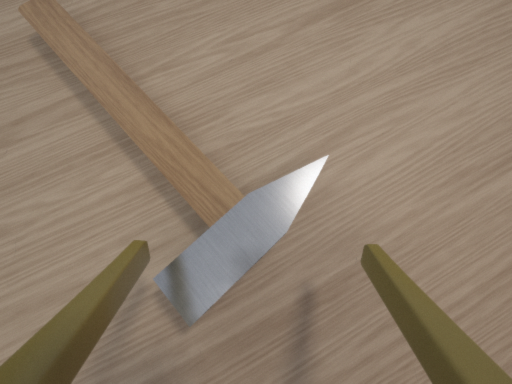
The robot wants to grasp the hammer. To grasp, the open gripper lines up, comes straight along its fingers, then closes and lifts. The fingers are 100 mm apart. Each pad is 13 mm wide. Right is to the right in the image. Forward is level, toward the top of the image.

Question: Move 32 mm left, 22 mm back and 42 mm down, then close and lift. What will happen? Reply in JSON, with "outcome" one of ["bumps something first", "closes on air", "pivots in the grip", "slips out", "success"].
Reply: {"outcome": "slips out"}

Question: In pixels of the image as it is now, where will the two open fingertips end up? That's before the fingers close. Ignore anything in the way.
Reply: [120, 292] and [285, 294]

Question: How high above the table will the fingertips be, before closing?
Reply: 12 mm

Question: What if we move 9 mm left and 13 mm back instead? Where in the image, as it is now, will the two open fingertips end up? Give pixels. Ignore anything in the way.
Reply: [124, 280] and [345, 283]

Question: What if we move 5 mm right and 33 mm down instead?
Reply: [180, 253] and [347, 256]

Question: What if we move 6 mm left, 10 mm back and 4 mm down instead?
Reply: [138, 271] and [349, 275]

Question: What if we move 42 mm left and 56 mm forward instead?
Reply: [83, 143] and [269, 146]

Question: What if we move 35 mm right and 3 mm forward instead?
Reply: [223, 243] and [434, 246]

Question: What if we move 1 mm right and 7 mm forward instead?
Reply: [152, 234] and [362, 237]
